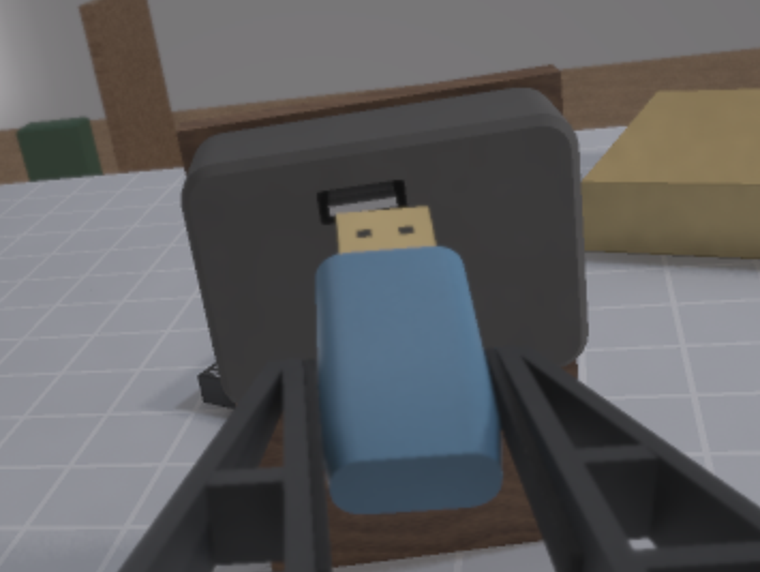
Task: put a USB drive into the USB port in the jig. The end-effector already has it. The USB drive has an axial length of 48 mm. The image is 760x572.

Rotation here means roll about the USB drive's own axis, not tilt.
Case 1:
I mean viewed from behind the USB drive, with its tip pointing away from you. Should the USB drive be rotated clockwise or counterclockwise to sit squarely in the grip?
Clockwise
